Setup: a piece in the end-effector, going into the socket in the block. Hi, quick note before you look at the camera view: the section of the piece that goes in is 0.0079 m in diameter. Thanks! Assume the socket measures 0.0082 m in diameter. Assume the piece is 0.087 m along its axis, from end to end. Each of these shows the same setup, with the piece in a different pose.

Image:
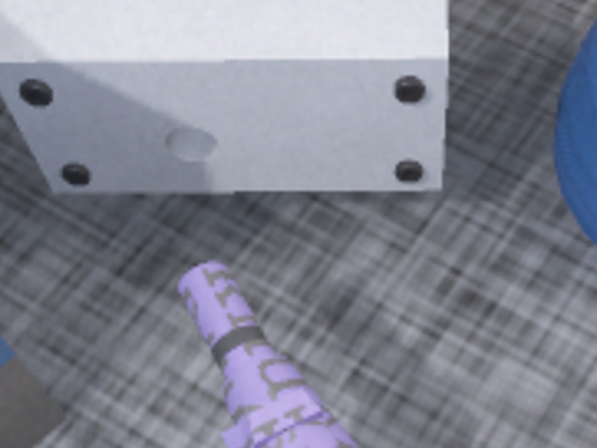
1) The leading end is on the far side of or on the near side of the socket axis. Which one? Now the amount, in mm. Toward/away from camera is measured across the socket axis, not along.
1.1 mm to the near side
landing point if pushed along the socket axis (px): [214, 143]

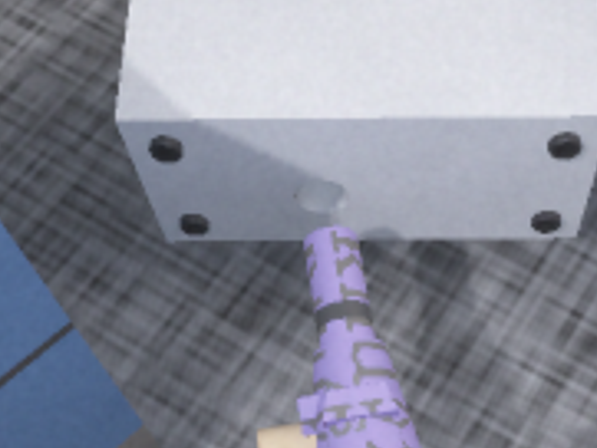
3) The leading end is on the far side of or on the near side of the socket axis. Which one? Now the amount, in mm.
0.3 mm to the near side
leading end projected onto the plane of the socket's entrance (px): [331, 196]

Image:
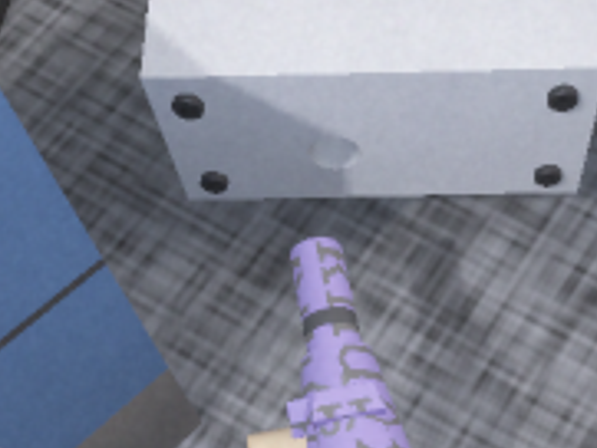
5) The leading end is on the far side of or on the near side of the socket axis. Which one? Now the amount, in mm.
0.9 mm to the near side
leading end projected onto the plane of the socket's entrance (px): [318, 148]

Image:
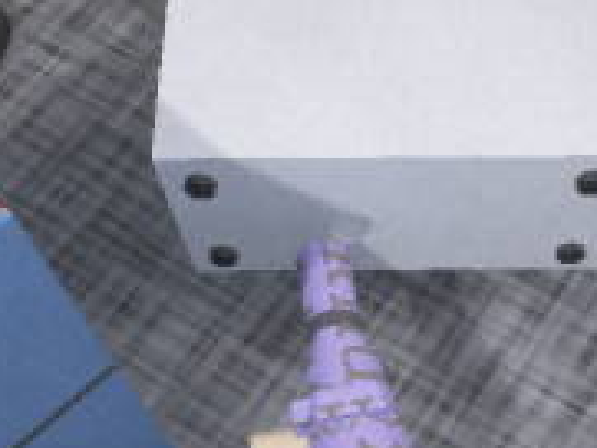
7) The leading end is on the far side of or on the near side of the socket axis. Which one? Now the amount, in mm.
1.0 mm to the far side
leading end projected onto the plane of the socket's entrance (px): [321, 232]

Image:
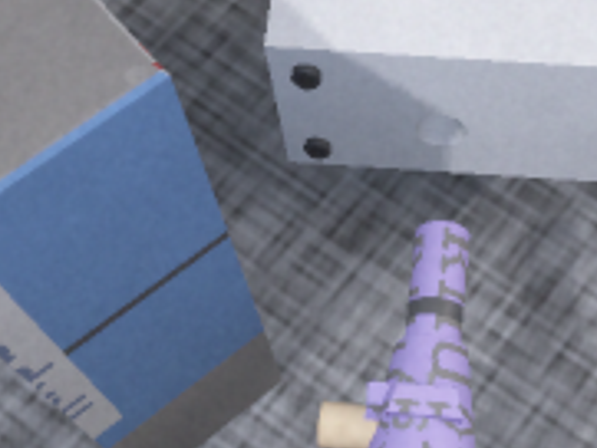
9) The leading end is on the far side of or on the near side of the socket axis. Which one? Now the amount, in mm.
7.5 mm to the near side
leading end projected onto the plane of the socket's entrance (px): [452, 102]

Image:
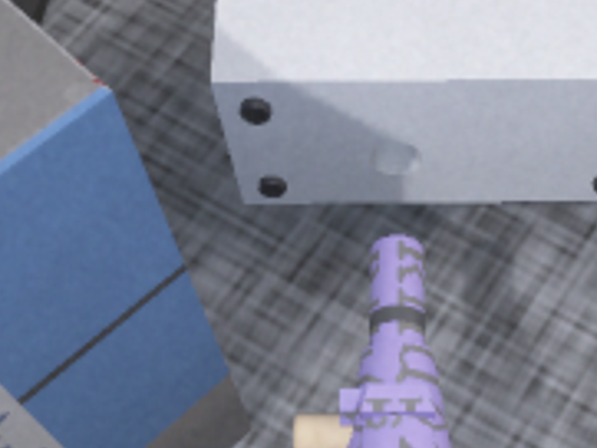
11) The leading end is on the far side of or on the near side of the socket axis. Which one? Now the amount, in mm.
0.0 mm
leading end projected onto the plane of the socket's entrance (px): [396, 158]

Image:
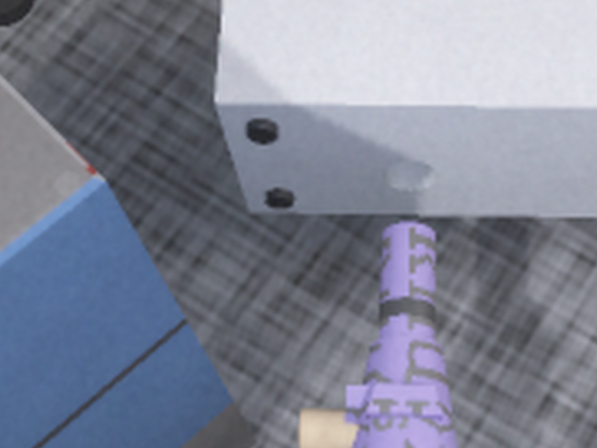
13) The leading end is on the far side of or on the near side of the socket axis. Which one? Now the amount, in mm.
0.1 mm to the near side
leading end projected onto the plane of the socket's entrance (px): [409, 175]

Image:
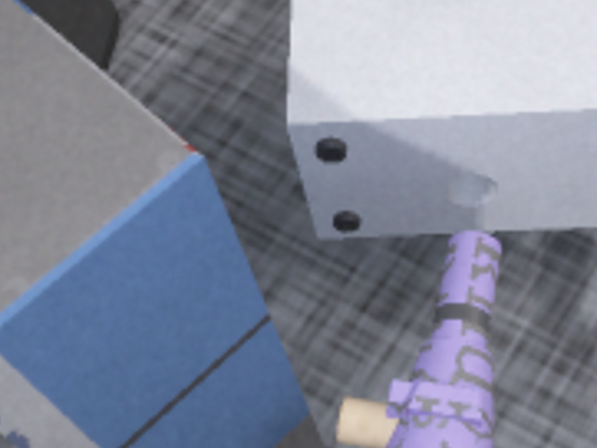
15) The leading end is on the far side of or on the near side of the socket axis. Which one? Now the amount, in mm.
2.9 mm to the near side
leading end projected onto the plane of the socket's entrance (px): [472, 179]
